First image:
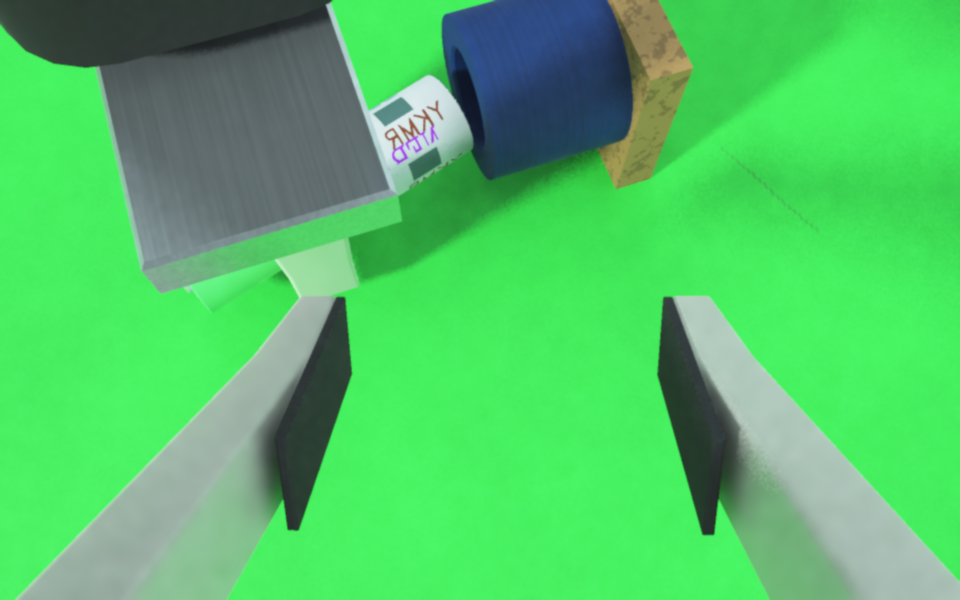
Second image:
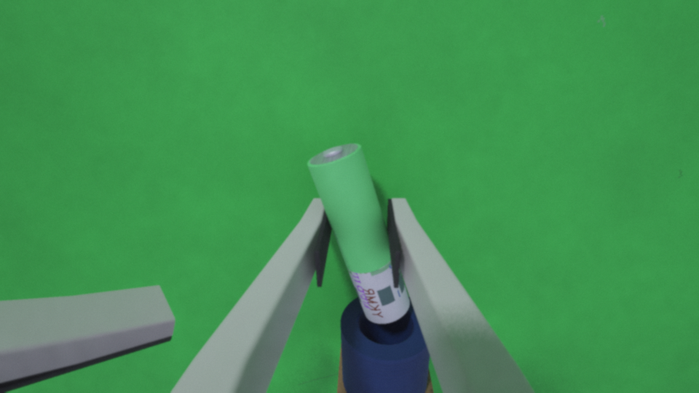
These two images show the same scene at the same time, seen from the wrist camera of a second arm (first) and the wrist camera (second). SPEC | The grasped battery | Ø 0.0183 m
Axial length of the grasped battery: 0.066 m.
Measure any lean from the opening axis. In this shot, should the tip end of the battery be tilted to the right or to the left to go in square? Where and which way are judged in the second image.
It should be tilted to the left.

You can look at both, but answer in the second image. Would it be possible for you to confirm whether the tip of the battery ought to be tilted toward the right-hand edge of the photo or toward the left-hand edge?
It ought to be tilted toward the left-hand edge.

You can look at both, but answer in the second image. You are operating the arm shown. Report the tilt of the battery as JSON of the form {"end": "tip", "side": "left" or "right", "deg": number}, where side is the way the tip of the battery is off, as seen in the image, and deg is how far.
{"end": "tip", "side": "right", "deg": 17}

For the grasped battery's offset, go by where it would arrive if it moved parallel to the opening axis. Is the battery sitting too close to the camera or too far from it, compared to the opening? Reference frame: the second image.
Too far

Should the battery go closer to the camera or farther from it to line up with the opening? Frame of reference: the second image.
Closer
